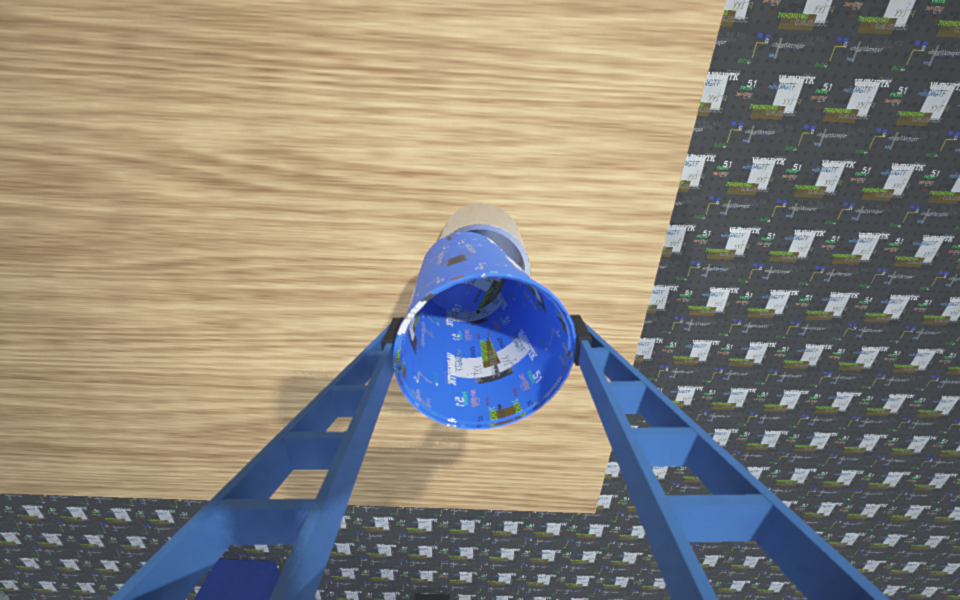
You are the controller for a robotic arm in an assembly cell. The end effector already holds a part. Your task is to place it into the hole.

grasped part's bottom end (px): (464, 274)
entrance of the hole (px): (480, 273)
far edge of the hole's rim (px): (477, 313)
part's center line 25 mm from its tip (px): (468, 290)
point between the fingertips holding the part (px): (486, 329)
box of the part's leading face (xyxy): [420, 231, 506, 313]
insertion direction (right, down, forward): [0.01, -0.42, 0.91]
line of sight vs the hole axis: 20.9°
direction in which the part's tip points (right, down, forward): [-0.13, -0.42, 0.90]
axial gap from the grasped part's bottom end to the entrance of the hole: 11.8 mm
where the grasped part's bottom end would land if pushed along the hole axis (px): (465, 267)
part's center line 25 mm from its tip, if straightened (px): (462, 290)
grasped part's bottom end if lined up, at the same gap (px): (480, 280)

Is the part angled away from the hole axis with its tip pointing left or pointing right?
left

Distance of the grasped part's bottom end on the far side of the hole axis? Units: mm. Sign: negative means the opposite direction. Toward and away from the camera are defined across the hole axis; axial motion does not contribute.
-3.1
